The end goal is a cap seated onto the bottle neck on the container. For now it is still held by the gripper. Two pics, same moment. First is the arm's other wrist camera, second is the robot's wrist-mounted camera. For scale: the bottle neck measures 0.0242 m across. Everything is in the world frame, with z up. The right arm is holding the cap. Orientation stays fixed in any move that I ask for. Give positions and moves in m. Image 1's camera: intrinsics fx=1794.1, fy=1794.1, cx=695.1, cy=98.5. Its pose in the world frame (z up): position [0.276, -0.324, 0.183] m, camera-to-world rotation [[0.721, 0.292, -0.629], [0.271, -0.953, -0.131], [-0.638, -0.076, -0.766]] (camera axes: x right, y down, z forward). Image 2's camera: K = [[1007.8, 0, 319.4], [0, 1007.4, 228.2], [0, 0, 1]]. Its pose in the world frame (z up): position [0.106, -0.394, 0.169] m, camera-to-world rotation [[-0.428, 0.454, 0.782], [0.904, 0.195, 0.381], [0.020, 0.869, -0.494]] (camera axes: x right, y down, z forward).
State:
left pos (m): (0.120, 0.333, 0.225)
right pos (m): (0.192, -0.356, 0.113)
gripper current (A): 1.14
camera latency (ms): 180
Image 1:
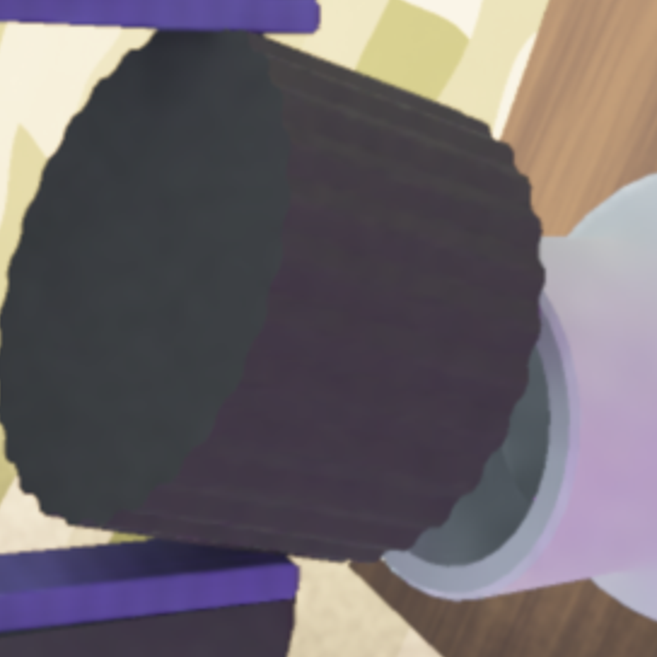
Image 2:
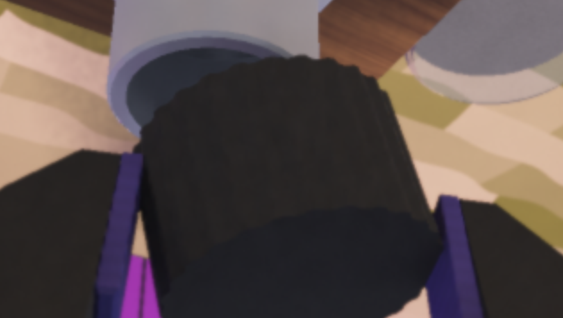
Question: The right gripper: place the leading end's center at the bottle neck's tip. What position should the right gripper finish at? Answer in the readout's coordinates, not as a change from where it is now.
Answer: (0.194, -0.362, 0.107)
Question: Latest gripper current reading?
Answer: 1.14 A
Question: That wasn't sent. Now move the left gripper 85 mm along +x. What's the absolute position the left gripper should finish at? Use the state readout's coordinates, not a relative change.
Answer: (0.205, 0.333, 0.225)
